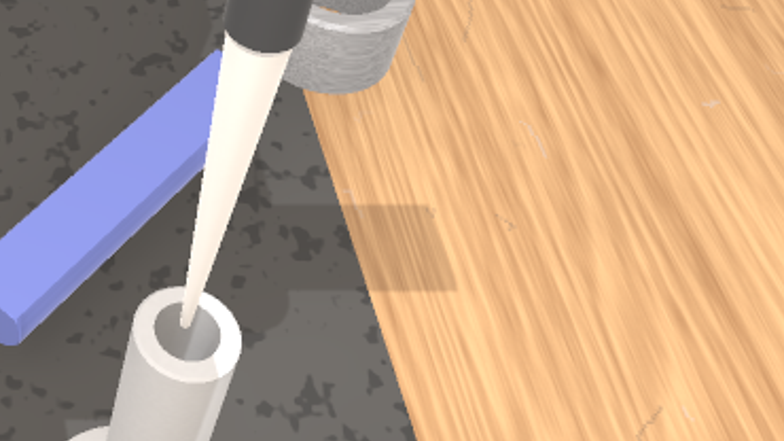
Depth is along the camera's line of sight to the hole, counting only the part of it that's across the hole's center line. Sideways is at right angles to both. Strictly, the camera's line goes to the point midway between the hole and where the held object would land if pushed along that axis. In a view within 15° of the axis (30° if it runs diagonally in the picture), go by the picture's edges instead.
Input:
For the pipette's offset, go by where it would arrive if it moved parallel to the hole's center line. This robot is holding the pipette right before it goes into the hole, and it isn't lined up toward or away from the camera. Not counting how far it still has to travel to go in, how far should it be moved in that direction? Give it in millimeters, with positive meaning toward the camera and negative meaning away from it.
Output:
+0.8 mm
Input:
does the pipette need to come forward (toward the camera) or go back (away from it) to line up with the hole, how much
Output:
forward, 0.8 mm
